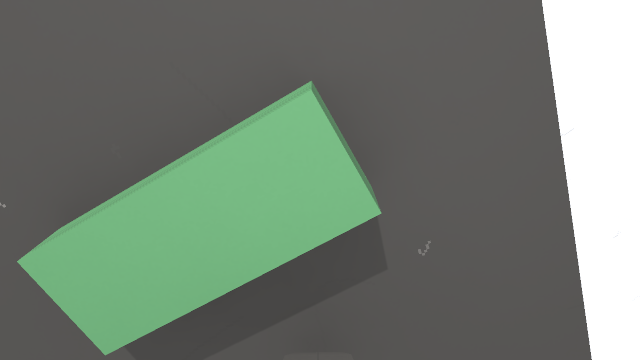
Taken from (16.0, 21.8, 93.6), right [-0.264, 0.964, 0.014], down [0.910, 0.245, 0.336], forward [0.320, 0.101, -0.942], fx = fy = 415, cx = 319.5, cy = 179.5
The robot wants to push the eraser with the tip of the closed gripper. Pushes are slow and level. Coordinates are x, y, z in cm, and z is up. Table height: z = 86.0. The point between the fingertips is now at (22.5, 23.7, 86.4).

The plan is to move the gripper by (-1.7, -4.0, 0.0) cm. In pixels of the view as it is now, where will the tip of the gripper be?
(143, 250)

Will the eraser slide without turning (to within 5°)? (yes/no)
no
